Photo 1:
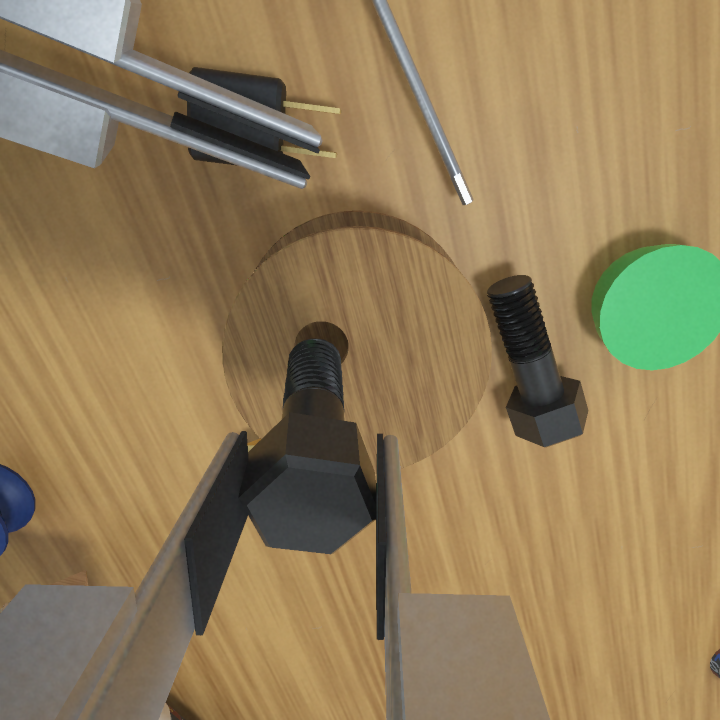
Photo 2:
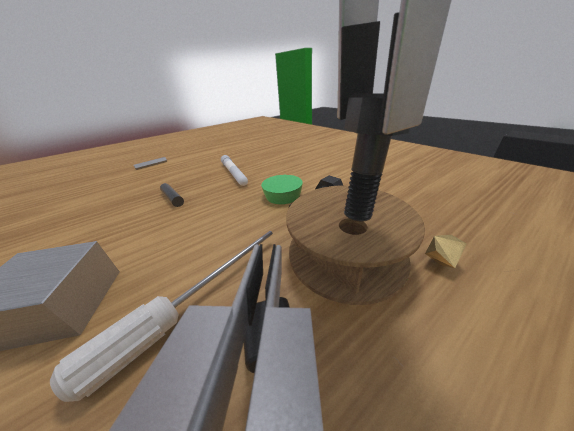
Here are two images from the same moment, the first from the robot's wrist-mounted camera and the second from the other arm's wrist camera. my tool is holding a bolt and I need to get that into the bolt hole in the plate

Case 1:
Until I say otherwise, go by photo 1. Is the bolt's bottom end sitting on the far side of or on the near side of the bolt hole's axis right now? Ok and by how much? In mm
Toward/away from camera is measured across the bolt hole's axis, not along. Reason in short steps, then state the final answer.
Photo 1: tip at (314, 360), bolt hole at (321, 346)
Photo 2: tip at (357, 215), bolt hole at (352, 225)
Let g be the gap along the axis, d the offset away from photo 1's camera, and s the offset to the right in photo 1
s ≈ -1.4 mm
In photo 1 it looks 4.4 mm out along the axis: 0.38 g + 0.92 d + 0.01 s = 4.4
In photo 2 it looks 6.6 mm out along the axis: 0.8 g + 0.3 d + 0.51 s = 6.6
Solving: g = 8.7 mm, d = 1.2 mm
Final answer: 1.2 mm to the far side
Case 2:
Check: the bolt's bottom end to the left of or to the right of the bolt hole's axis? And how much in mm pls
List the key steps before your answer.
Tip at (314, 360), bolt hole at (321, 346)
Gap along the axis ≈ 8.7 mm
Pushed straight in, it lands at (316, 349)
Its miss has a component of 4.6 px left
Scale that way ≈ 3.22 px/mm
Offset = 4.6 / 3.22 = 1.4 mm
Final answer: 1.4 mm left
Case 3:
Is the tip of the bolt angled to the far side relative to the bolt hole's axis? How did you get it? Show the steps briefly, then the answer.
If it were straight, the bolt would be seen about 24° from end-on
It's seen about 30° from end-on
Its tail end leans 30 - 24 = 6° to the far side, so its tip points to the near side
Final answer: No
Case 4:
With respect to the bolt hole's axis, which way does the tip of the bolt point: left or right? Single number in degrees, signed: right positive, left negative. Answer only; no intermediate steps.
-4
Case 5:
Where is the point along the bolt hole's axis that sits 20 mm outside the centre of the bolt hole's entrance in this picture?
(317, 373)
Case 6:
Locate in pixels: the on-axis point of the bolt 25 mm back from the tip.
(313, 408)
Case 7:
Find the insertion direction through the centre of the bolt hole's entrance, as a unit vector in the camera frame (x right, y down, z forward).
[-0.01, -0.40, 0.92]
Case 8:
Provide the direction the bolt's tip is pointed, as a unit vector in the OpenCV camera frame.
[-0.06, -0.49, 0.87]
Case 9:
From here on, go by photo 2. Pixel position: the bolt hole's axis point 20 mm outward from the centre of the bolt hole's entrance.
(356, 197)
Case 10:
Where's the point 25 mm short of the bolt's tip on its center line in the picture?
(366, 173)
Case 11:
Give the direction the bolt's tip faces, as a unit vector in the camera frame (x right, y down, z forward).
[-0.02, 0.87, 0.49]
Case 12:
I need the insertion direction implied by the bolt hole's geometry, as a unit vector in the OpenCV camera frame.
[0.07, 0.83, 0.56]
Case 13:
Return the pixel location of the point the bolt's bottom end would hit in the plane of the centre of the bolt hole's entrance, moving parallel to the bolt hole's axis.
(355, 226)
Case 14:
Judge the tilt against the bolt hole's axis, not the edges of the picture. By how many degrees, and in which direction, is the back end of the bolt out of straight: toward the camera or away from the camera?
6°, away from the camera
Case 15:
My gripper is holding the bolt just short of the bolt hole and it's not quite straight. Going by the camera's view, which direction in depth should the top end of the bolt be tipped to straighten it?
Toward the camera
